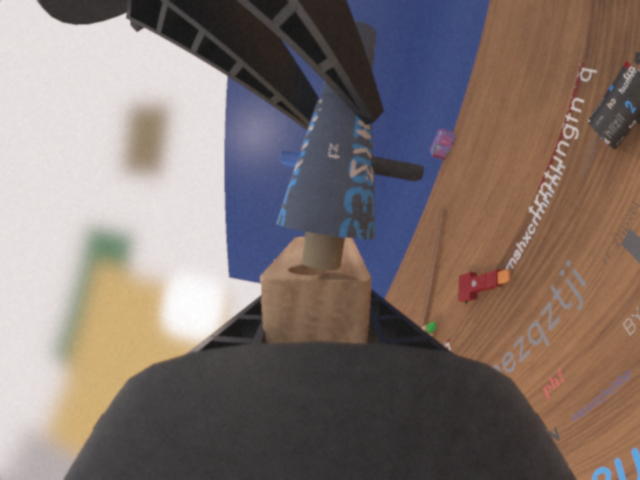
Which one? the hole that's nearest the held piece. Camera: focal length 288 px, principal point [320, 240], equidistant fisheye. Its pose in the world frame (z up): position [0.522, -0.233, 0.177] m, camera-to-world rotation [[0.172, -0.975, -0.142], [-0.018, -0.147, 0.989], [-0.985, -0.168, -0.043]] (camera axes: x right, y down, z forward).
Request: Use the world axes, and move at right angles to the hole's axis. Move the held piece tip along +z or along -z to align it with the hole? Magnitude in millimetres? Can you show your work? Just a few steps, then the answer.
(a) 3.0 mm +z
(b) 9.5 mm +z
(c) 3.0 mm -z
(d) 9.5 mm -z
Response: Move right ≈ -3.0 mm, along [0.16, 0.00, -0.99]
Move to the far side ≈ 4.1 mm, along [0.00, 1.00, 0.00]
z: -3.0 × -0.99 + 4.1 × 0.0 = 3.0 mm
Answer: a
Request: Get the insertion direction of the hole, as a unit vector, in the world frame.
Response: [-0.99, 0.00, -0.16]
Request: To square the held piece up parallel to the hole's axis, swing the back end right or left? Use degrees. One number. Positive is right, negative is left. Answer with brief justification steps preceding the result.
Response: Leading end at [320, 265]
30 mm back along its center line: [337, 153]
If it were straight, that would be at [321, 151]
The difference has a component of 15.8 px right
At about 3.84 px/mm, that's 15.8 / 3.84 = 4.1 mm
Its back end leans asin(4.1 / 30) = 8° that way, so its leading end points left
Answer: -8
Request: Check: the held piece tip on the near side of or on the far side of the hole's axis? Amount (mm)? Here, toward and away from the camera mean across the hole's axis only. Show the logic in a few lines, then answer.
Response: Leading end at [320, 265], hole at [309, 269]
Gap along the axis ≈ 2.2 mm
Pushed straight in, it lands at [320, 273]
Its miss has a component of 3.8 px to the near side
Scale that way ≈ 0.92 px/mm
Offset = 3.8 / 0.92 = 4.1 mm
Answer: 4.1 mm to the near side
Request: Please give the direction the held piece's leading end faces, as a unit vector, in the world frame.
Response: [-1.00, -0.03, -0.03]
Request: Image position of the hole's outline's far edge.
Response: [310, 264]
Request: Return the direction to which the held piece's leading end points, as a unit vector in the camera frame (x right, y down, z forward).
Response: [-0.14, 0.98, 0.12]
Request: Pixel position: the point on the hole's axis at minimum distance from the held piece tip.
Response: [309, 261]
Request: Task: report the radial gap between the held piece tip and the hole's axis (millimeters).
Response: 5.1
